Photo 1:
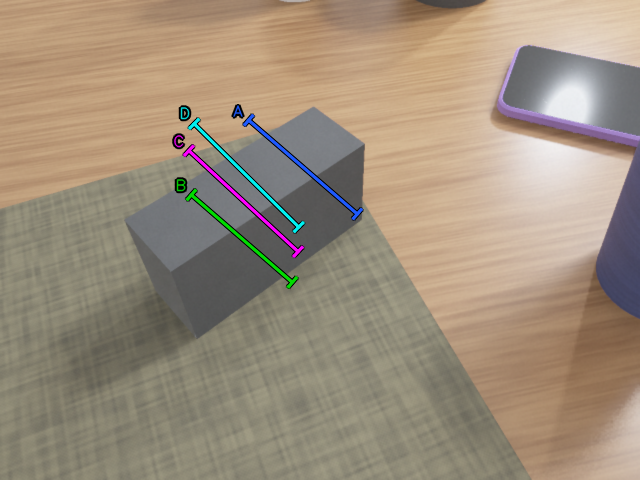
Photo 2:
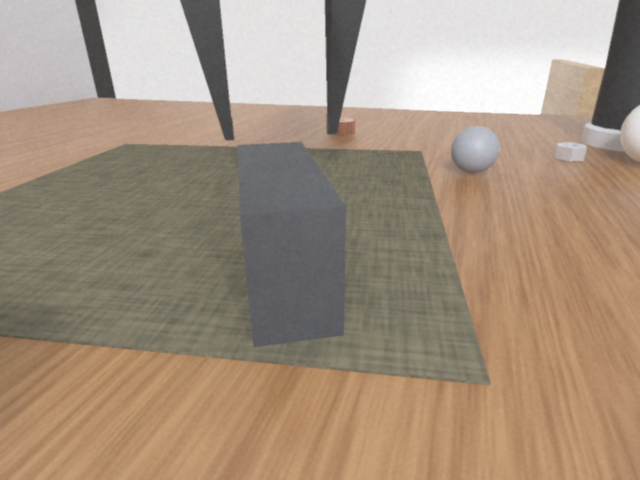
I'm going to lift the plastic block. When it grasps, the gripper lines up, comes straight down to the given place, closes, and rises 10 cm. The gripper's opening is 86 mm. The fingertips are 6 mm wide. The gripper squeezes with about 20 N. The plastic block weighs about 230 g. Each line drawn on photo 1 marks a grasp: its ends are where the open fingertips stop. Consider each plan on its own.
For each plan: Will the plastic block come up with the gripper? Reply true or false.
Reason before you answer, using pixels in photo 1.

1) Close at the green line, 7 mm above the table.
Open fingertips: (191, 194) and (292, 282)
Way in: clear.
The fingers overlap it by 52 mm from their tips.
Width at the pads: 38 mm
Once gripped, the pads press on it head-on.
Weight: about 230 g
Center of mass: (256, 219), 4 mm horizontally from the middle of where it's gripped
The pads can hold that.
Answer: true

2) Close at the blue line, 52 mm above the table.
Open fingertips: (248, 120) and (357, 214)
Way in: clear.
The fingers overlap it by 7 mm from their tips.
Width at the pads: 37 mm
Once gripped, the pads press on it head-on.
Weight: about 230 g
Center of mass: (256, 219), 28 mm horizontally from the middle of where it's gripped
The pads can hold that.
Answer: true

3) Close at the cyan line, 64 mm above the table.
Open fingertips: (194, 123) and (298, 227)
Way in: clear.
Between the pads: nothing. They close 5 mm short of it.
Answer: false
